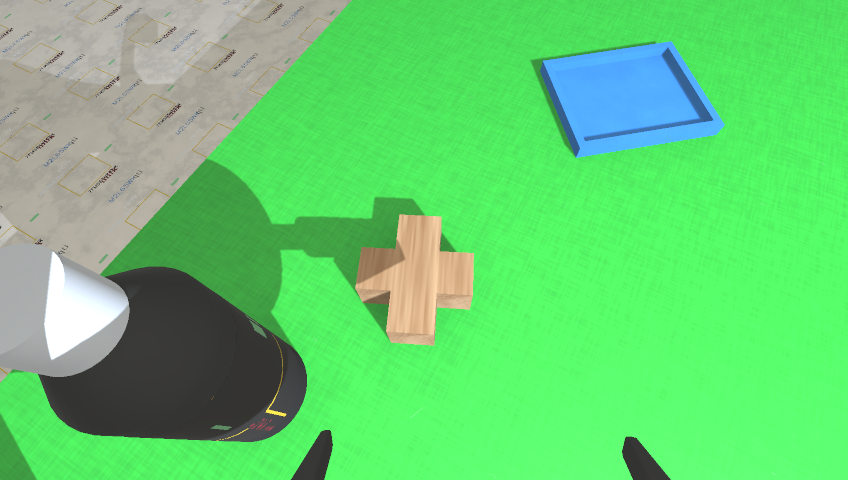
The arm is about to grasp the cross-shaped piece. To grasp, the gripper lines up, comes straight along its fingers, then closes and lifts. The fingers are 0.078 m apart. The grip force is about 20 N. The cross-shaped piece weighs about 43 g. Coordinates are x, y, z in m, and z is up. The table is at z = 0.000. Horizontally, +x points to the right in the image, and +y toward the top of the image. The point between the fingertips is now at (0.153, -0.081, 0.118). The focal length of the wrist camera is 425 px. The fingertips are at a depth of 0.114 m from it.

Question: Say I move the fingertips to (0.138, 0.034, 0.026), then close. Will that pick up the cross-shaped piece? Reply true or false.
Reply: true
